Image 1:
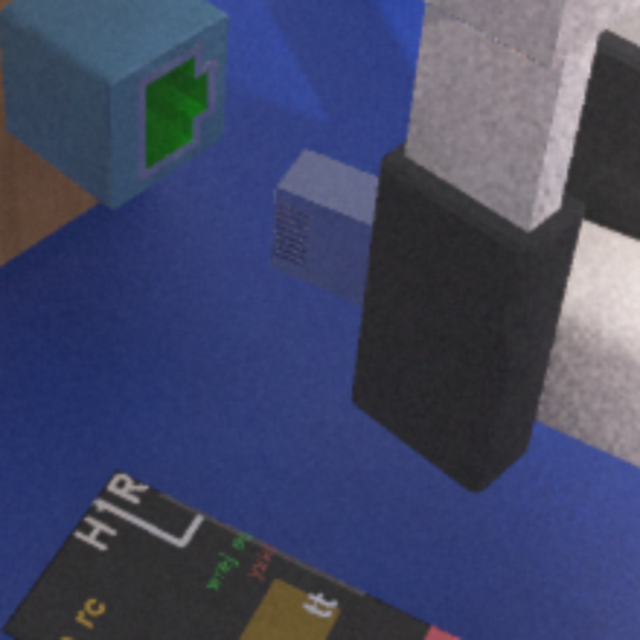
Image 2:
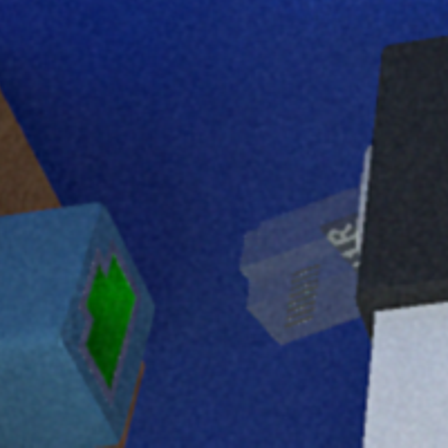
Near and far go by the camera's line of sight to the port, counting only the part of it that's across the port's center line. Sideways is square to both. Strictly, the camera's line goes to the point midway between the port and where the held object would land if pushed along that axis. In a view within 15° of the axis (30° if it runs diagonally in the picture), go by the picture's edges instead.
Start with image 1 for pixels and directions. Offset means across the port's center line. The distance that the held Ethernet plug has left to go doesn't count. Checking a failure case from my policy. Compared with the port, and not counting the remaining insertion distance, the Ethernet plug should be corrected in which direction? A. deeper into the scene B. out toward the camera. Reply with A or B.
B
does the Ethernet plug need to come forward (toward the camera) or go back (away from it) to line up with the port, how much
forward, 1.7 mm
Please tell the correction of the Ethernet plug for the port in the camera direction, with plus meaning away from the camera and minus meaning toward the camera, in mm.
-1.7 mm
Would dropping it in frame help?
No
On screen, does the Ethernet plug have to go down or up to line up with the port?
Up
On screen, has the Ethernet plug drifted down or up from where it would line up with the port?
Down
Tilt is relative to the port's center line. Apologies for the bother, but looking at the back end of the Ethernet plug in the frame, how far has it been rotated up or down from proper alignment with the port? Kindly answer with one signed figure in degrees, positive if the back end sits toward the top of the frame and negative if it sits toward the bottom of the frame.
+11.6°
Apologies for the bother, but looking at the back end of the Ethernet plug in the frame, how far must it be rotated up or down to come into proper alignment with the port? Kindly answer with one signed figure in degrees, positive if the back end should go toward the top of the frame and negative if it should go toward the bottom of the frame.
-11.6°
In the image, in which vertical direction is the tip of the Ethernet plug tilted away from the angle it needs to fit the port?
Down
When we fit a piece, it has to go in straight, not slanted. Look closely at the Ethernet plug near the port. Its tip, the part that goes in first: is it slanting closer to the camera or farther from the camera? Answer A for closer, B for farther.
A
